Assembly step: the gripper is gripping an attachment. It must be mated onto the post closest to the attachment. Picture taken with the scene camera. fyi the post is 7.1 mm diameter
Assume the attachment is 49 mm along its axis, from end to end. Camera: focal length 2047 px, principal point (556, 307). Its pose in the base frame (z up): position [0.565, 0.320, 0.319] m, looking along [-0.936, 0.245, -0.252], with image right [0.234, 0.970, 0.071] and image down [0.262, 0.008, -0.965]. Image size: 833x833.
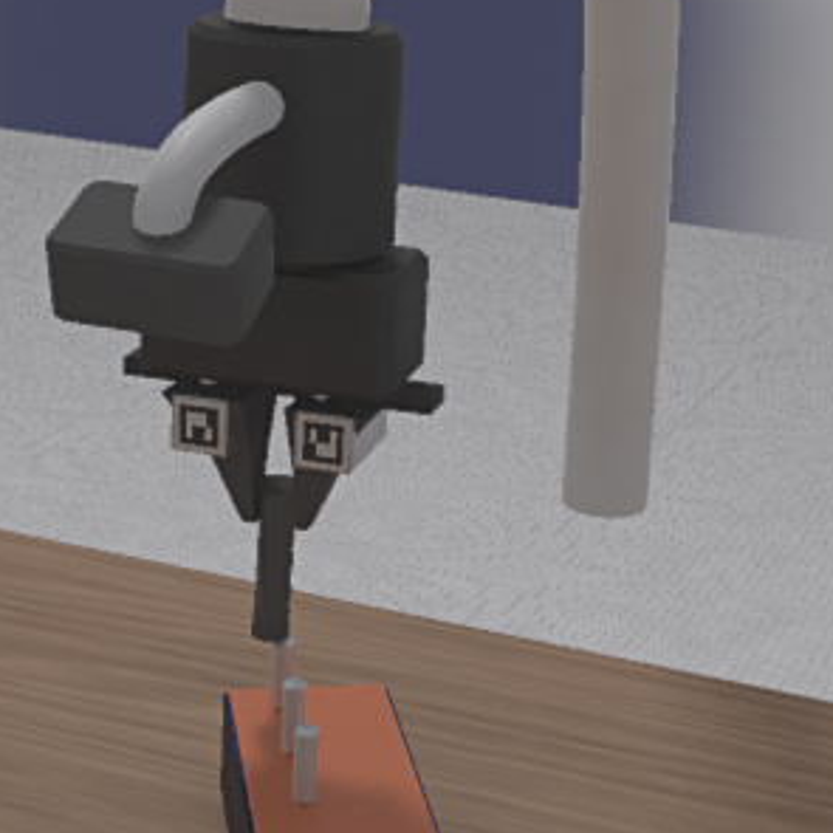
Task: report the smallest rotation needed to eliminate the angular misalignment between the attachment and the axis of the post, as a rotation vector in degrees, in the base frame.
[1, 0, 0]

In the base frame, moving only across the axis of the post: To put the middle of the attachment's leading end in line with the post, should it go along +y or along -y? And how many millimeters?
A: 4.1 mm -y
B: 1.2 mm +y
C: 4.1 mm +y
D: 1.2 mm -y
C

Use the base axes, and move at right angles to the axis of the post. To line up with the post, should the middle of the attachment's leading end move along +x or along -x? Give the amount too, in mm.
1.3 mm +x

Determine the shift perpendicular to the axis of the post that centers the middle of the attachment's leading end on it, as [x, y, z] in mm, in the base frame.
[1.3, 4.1, 0.0]

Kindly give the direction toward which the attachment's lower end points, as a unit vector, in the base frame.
[-0.01, -0.02, -1.00]

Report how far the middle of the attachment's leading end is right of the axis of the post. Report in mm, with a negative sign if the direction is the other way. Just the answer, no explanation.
-4.3

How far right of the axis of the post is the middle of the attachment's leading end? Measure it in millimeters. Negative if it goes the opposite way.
-4.3

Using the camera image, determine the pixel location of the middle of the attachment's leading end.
(270, 635)

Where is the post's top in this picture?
(284, 637)

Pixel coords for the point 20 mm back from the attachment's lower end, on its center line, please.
(273, 574)

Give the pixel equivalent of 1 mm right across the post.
3.3

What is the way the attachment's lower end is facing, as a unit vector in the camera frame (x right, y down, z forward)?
[-0.09, 0.96, 0.25]

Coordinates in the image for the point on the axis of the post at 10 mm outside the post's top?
(285, 606)

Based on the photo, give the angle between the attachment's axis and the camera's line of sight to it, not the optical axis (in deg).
66

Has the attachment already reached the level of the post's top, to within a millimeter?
yes

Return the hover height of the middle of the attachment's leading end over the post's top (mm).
0.3

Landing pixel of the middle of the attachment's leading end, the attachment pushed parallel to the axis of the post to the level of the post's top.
(270, 636)

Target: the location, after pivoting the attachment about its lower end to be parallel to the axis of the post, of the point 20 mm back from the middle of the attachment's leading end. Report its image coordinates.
(272, 574)
